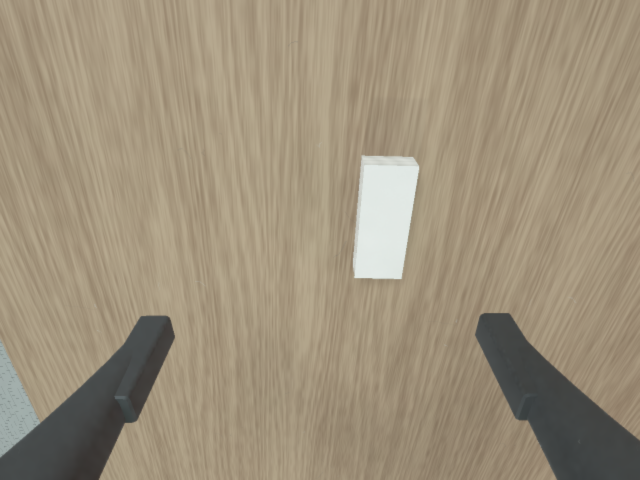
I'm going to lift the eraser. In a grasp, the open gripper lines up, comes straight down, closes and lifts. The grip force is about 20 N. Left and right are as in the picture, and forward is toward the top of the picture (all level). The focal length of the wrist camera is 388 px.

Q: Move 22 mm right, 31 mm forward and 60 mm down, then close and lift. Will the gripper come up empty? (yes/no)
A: no

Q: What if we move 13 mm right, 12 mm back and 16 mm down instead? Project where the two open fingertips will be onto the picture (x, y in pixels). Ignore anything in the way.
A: (232, 322) and (491, 320)

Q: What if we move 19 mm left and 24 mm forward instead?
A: (86, 259) and (423, 256)
